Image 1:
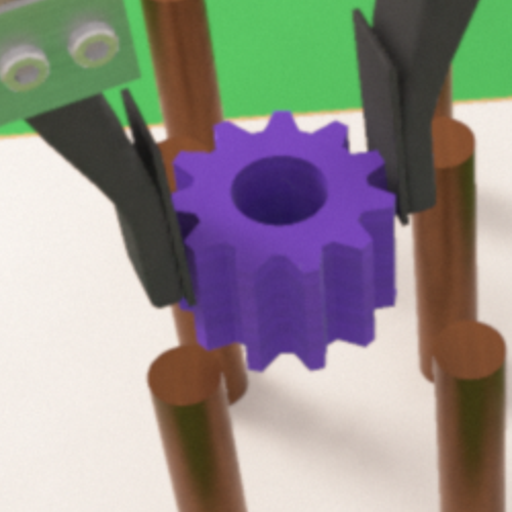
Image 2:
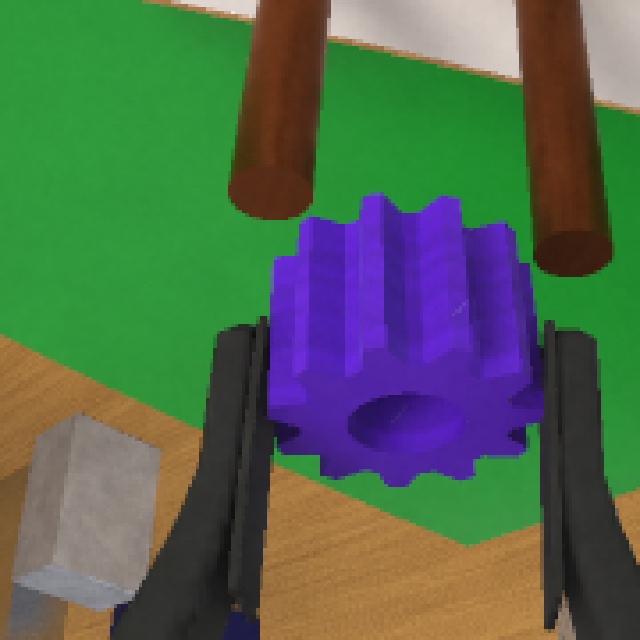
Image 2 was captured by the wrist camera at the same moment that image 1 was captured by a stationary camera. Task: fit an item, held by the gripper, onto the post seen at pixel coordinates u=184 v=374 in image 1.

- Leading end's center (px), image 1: (288, 290)
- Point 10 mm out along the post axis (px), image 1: (175, 332)
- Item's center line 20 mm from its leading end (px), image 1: (280, 191)
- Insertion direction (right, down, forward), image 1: [-0.03, 0.56, 0.83]
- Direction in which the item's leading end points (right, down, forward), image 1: [-0.06, 0.60, 0.80]
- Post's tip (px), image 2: (270, 194)
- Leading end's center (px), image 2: (401, 277)
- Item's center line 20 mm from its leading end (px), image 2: (406, 422)
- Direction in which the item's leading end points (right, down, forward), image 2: [-0.06, -0.80, 0.60]
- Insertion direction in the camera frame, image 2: [-0.02, -0.82, 0.58]
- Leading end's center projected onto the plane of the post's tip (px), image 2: (402, 199)
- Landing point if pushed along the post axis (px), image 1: (295, 342)

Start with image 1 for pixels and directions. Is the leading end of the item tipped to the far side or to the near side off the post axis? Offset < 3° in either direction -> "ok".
ok

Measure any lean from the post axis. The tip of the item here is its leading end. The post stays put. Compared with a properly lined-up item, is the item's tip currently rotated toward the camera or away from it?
The tip is rotated 2° toward the camera.

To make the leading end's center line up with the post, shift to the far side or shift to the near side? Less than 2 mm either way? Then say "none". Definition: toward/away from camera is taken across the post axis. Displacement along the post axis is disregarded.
Near side

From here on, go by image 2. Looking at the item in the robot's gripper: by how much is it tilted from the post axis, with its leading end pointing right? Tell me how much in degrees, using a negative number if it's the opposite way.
-2

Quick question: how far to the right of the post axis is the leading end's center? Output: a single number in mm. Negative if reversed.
16.8

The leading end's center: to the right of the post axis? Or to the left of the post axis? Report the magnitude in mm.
Right, 16.8 mm
